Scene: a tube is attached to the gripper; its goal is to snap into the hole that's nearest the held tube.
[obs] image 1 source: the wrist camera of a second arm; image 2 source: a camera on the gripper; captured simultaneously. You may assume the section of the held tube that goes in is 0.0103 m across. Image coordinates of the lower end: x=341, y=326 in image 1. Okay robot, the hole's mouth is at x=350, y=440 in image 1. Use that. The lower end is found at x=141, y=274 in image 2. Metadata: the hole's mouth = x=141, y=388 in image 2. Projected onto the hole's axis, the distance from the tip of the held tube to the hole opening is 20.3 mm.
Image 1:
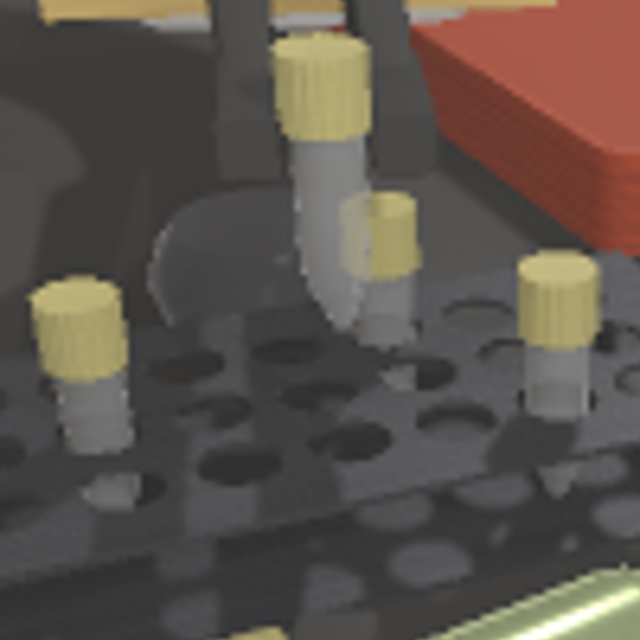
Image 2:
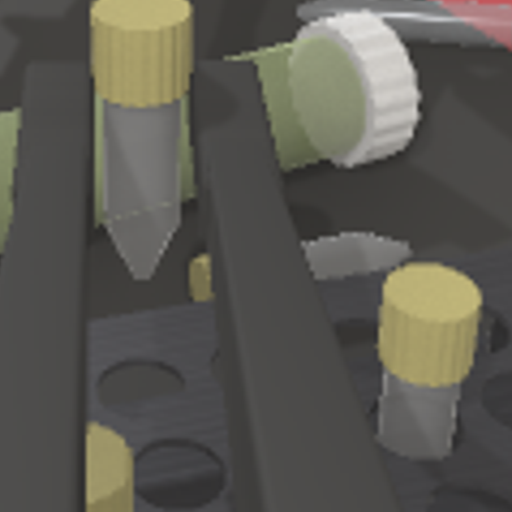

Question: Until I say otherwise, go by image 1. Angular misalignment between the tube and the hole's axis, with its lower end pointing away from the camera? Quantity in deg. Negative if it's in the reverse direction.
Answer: 0

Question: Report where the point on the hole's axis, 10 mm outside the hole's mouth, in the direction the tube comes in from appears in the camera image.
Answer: x=346, y=384

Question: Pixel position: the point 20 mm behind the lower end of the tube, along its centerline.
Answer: x=331, y=200

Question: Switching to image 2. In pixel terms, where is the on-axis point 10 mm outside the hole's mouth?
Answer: x=141, y=334

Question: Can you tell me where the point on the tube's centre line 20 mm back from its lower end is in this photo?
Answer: x=141, y=154

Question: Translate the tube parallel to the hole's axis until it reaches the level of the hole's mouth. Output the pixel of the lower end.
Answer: x=141, y=384

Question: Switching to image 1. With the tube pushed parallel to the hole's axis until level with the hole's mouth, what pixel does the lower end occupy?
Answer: x=350, y=443
